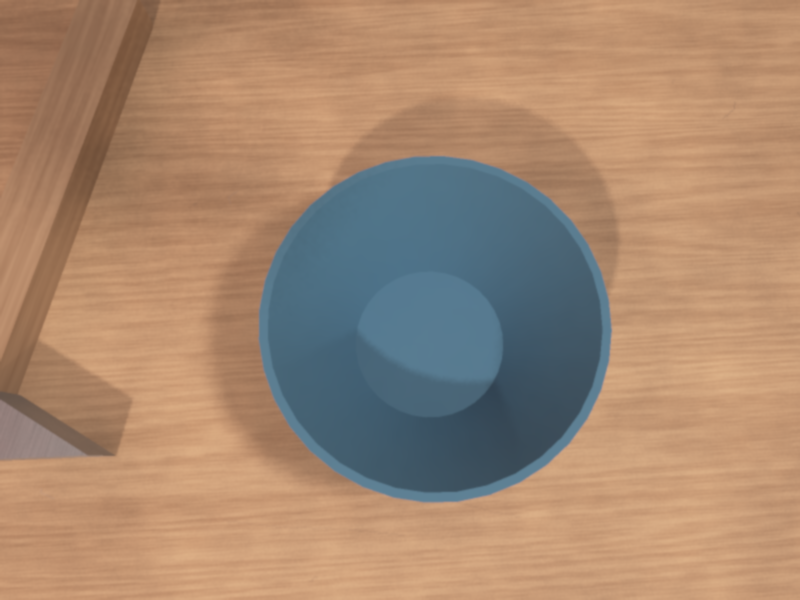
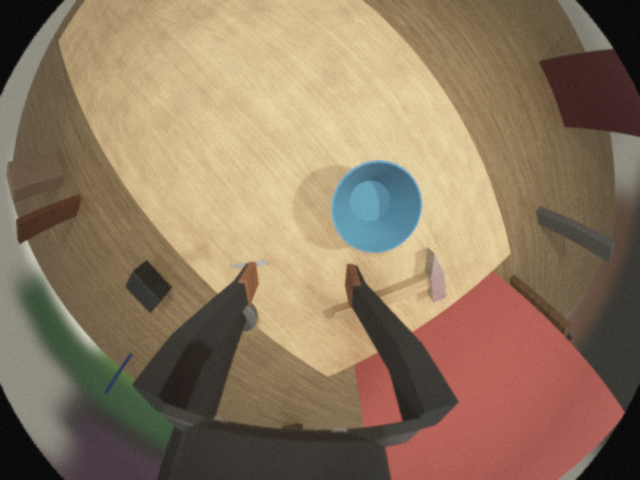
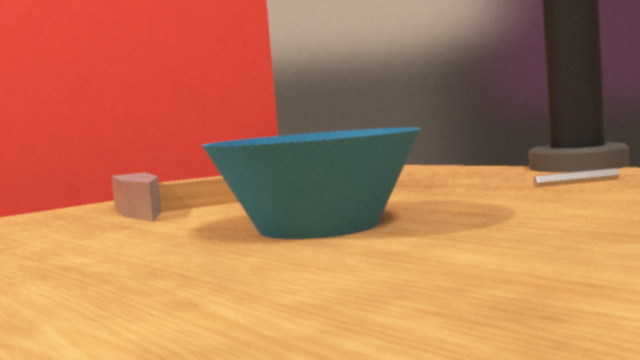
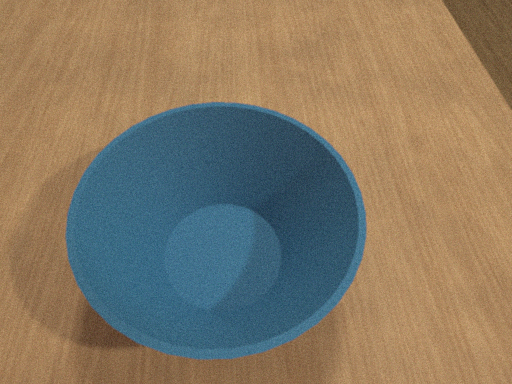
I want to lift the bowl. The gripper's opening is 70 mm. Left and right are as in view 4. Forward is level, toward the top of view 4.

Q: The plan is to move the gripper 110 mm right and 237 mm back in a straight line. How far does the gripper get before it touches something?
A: All the way
